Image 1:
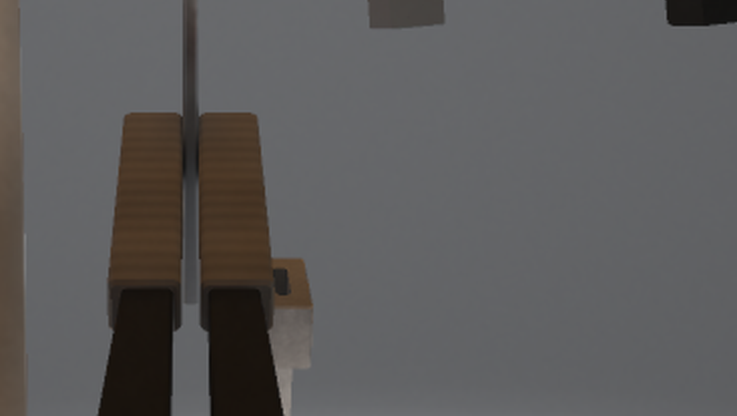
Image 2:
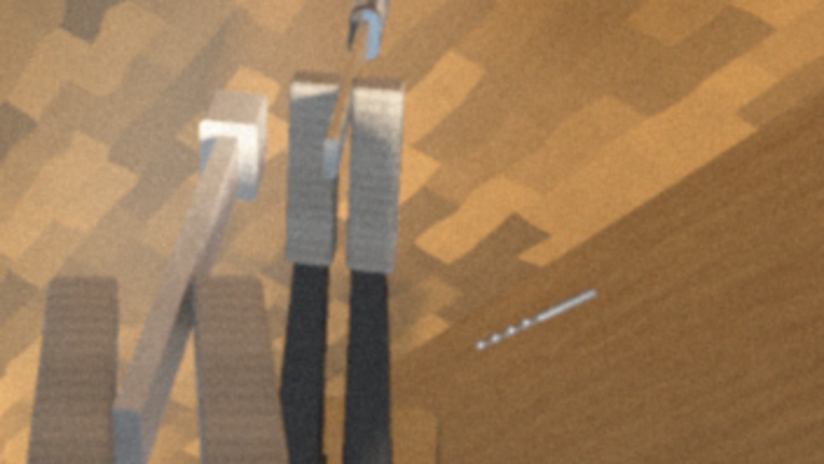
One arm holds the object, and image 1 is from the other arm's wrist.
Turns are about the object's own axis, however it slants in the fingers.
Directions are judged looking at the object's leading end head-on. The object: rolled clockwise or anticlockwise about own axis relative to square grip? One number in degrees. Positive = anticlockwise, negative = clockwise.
-1
